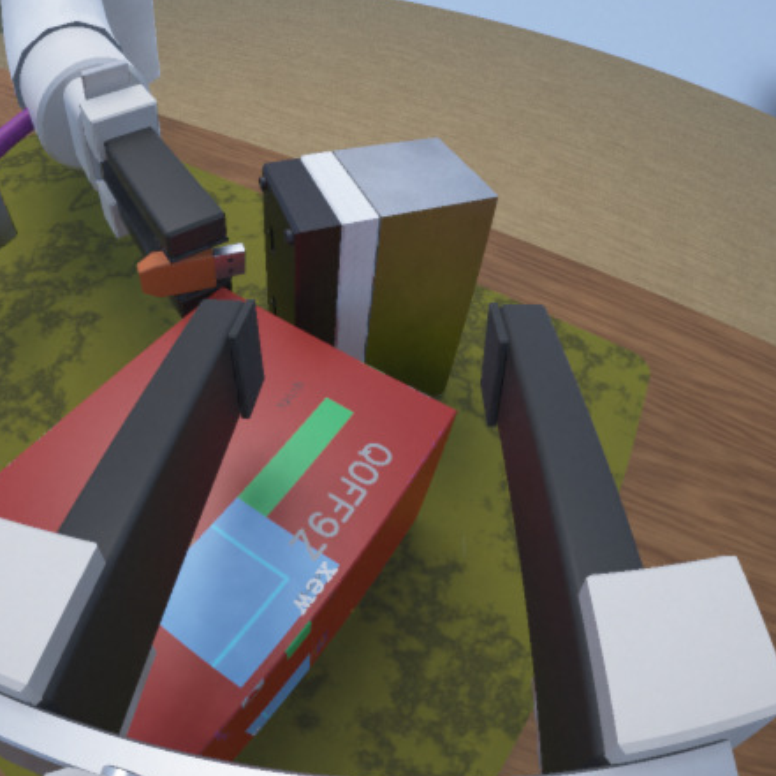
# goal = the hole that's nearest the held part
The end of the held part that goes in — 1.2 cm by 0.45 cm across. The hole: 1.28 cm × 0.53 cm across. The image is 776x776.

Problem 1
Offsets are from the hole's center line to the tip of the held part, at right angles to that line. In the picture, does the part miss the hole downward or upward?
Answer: It misses downward in the picture.
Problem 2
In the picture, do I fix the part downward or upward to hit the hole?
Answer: Fix it upward in the picture.
